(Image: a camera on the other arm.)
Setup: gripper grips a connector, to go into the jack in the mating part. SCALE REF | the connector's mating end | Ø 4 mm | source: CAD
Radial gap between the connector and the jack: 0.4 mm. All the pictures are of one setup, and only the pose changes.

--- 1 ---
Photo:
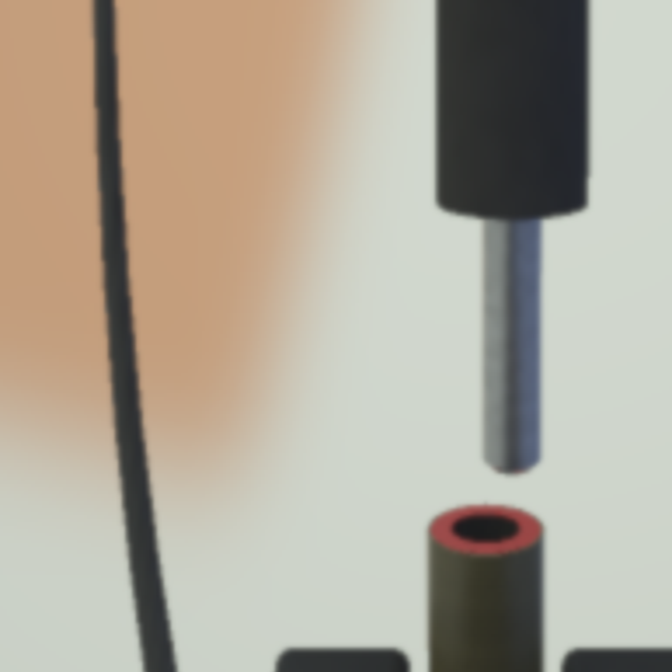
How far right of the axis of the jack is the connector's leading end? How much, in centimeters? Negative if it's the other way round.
0.18

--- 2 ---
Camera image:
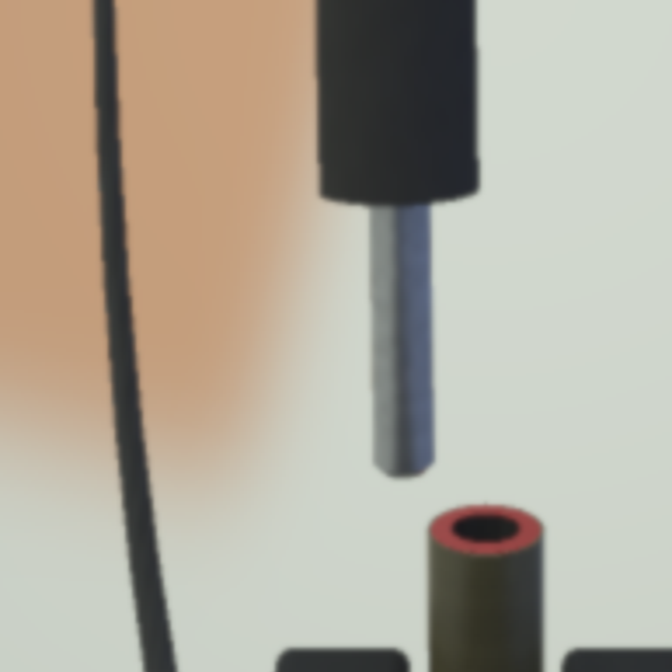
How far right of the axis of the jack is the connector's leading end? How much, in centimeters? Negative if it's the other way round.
-0.53

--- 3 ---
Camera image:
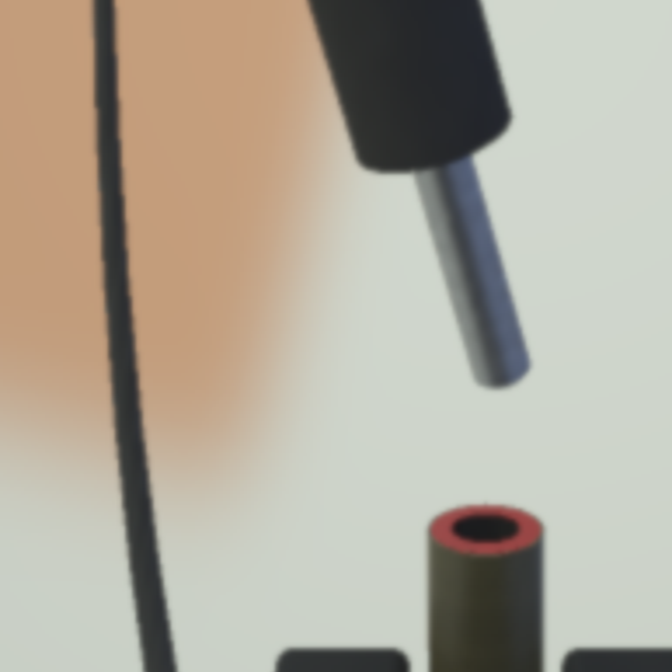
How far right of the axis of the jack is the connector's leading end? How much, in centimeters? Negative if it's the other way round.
0.12
